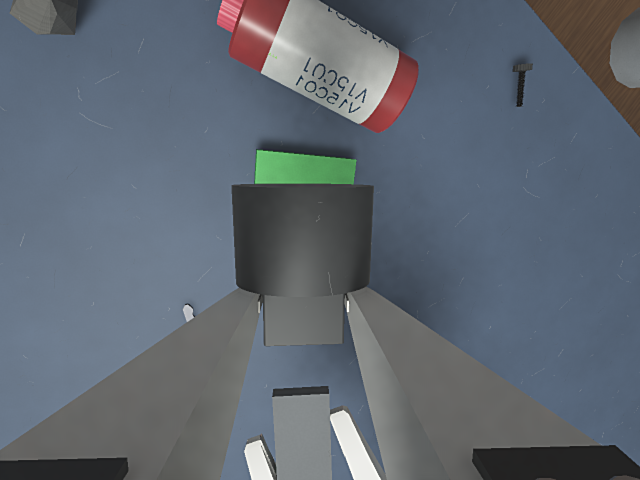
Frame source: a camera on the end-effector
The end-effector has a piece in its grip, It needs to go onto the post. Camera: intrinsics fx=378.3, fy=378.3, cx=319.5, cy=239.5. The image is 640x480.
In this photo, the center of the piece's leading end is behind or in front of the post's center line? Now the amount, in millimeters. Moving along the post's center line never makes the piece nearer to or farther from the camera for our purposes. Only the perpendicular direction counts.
1.4 mm in front
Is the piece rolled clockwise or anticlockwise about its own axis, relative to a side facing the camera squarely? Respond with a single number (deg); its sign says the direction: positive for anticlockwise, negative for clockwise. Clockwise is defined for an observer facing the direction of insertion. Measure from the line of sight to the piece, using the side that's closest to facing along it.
2
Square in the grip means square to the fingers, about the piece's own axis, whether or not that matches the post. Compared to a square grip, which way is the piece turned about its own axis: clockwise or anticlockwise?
Anticlockwise
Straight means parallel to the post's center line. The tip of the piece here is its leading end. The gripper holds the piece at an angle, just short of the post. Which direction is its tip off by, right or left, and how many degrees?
Left, 2 degrees
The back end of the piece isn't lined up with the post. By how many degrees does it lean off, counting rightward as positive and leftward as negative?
+2°
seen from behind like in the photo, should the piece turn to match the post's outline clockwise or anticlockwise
clockwise
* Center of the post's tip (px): (300, 391)
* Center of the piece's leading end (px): (303, 337)
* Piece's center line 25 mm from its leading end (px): (303, 275)
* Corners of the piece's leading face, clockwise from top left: (265, 331), (339, 329), (344, 344), (263, 346)
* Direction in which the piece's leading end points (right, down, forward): [-0.01, 0.98, 0.18]
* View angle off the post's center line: 59°
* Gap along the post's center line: 23.3 mm
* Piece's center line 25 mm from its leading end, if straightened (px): (300, 275)
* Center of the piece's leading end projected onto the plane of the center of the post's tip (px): (305, 392)
